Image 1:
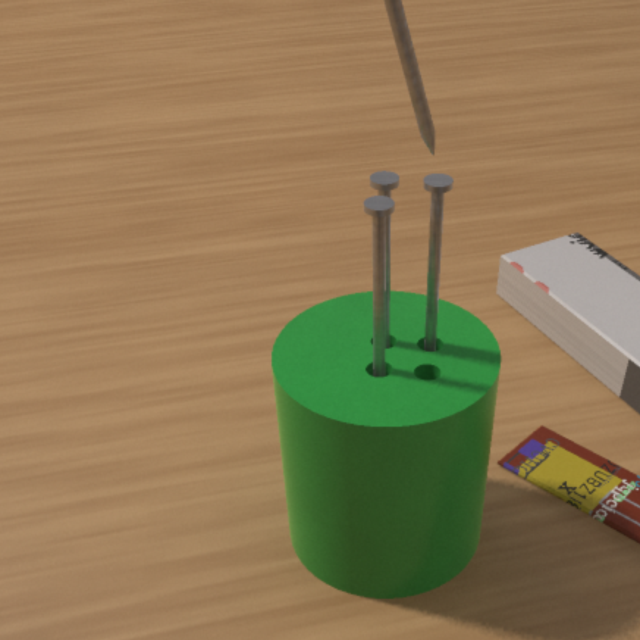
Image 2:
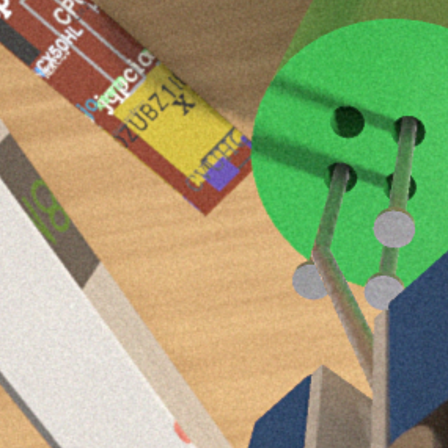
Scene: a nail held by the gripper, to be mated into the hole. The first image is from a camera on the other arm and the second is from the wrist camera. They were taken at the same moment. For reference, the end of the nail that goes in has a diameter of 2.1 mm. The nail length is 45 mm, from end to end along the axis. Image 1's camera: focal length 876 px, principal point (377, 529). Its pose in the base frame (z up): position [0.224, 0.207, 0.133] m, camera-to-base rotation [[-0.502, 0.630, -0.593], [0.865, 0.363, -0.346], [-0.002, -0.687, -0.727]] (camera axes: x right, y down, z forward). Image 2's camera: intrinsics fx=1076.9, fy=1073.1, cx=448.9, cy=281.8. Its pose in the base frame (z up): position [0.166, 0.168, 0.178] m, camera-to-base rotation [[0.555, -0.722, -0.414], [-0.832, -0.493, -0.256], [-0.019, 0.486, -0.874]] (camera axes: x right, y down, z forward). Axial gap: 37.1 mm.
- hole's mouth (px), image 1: (427, 372)
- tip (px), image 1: (433, 154)
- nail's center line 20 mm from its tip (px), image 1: (393, 5)
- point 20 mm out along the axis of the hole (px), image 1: (432, 264)
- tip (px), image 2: (316, 244)
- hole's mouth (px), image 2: (347, 122)
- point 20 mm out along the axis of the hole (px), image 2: (329, 182)
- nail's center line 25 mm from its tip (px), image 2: (367, 350)
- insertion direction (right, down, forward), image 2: [0.02, -0.49, 0.87]
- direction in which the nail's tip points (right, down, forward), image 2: [-0.27, -0.38, 0.88]
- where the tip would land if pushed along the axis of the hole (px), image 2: (352, 117)
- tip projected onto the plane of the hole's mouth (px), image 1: (423, 374)
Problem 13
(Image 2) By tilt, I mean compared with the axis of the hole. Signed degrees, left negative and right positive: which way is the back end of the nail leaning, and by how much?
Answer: +14°
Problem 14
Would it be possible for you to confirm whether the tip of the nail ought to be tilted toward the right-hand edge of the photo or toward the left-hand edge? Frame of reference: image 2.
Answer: It ought to be tilted toward the right-hand edge.
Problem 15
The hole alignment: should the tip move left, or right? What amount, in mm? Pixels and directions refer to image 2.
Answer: 0 mm
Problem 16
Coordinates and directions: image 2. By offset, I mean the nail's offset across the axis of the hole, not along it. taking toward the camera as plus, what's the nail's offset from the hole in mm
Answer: +1 mm
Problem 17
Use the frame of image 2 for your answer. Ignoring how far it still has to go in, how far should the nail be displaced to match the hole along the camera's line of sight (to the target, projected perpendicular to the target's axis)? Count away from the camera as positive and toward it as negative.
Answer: +1 mm
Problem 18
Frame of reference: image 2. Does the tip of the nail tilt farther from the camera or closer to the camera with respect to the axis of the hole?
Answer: farther
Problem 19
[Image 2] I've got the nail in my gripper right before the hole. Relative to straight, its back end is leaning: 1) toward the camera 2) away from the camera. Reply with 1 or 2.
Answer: 1
